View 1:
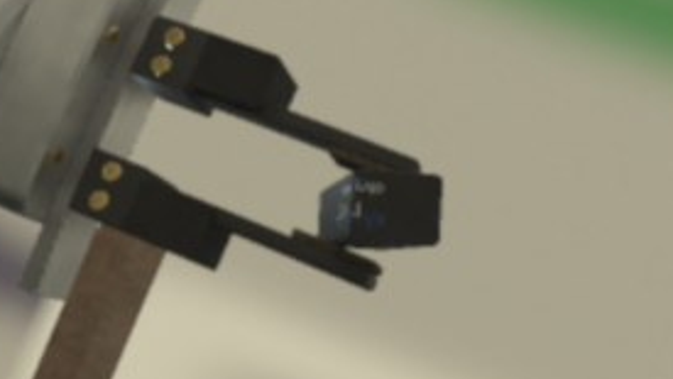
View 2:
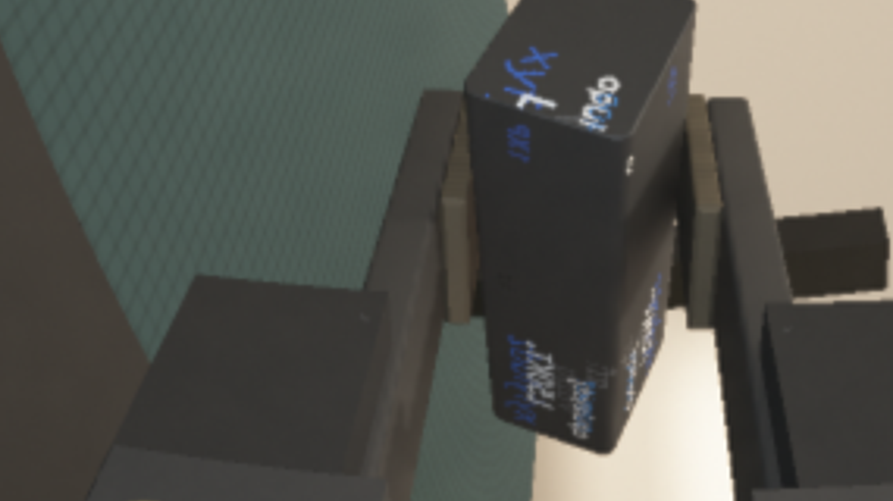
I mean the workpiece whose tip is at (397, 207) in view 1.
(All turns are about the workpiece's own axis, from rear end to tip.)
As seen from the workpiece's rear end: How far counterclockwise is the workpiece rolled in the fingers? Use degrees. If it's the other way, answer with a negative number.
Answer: -21
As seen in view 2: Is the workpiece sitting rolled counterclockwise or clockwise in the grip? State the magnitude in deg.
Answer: clockwise, 21 deg
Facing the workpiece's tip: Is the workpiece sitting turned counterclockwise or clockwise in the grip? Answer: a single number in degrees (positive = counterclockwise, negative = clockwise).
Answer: 21
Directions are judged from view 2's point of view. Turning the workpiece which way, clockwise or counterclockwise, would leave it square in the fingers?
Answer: counterclockwise
